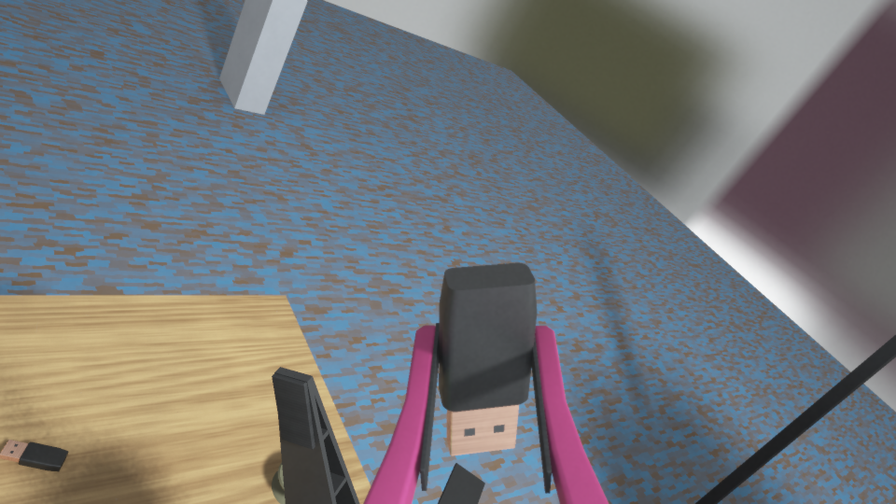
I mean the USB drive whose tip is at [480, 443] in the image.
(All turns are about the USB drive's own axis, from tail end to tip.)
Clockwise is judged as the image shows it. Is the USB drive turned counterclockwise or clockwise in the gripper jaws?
Counterclockwise
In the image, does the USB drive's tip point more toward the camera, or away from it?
Away
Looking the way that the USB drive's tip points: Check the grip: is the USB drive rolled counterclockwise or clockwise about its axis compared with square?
Counterclockwise
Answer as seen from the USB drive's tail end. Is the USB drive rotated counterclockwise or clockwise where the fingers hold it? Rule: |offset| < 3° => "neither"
Counterclockwise
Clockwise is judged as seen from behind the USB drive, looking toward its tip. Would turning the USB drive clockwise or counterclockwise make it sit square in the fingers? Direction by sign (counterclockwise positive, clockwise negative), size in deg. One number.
-12
